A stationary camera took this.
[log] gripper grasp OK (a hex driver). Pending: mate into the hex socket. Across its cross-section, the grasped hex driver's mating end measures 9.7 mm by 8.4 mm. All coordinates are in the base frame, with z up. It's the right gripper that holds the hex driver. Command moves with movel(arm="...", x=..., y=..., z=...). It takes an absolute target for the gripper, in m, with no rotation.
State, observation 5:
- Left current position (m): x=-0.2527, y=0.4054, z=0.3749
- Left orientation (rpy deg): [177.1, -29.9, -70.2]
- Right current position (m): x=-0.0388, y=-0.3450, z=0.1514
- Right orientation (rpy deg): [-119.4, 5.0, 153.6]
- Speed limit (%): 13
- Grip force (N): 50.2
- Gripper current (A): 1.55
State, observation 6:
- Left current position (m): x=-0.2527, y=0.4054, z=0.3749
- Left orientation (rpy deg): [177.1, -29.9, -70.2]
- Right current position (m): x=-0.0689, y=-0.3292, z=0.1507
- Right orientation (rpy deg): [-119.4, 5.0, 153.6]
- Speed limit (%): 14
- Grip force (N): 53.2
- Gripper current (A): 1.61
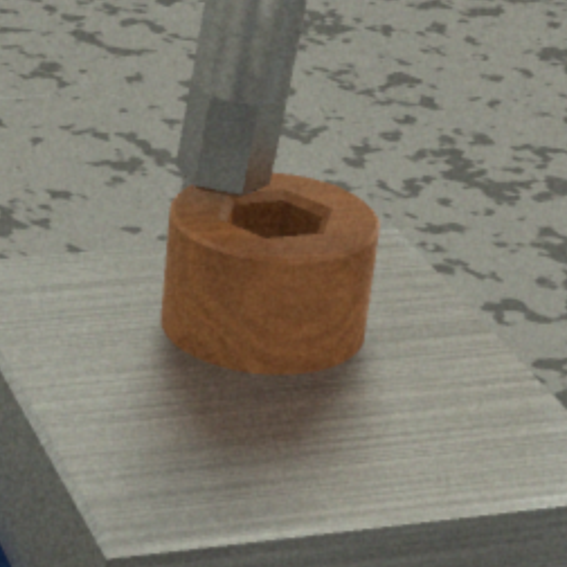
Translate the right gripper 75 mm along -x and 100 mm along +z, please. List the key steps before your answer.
Now at x=-0.0689, y=-0.3292, z=0.1507
Move by x=-0.0750, y=0.0000, z=0.1000
x: -0.0689 - 0.0750 = -0.1439
y: -0.3292 + 0.0000 = -0.3292
z: 0.1507 + 0.1000 = 0.2507
Answer: movel(arm="right", x=-0.1439, y=-0.3292, z=0.2507)
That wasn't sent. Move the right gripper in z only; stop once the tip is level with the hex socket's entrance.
movel(arm="right", x=-0.0689, y=-0.3292, z=0.1484)
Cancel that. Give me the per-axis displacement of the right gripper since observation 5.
x=-0.0301, y=0.0158, z=-0.0007
